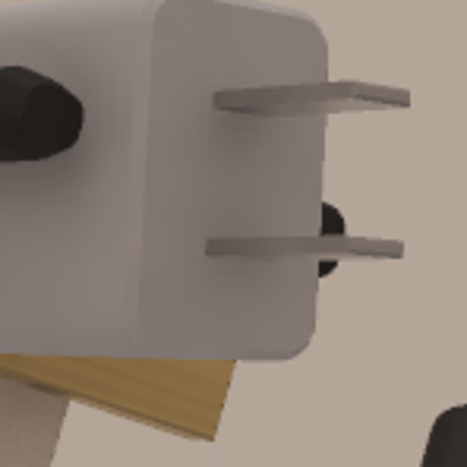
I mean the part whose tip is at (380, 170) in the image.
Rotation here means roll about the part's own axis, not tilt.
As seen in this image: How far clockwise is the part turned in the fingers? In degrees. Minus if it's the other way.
-15
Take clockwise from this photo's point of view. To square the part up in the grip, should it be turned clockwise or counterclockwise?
clockwise
